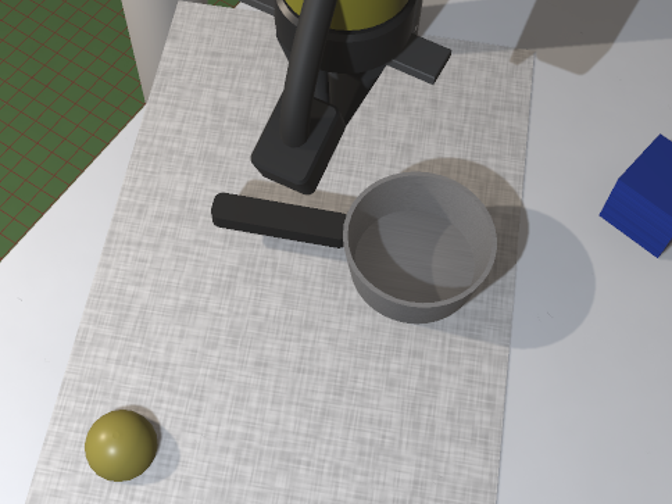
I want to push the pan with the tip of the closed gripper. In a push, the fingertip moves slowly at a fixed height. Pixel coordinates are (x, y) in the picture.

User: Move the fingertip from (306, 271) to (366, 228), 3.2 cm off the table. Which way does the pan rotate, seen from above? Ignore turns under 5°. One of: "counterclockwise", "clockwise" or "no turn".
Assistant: clockwise
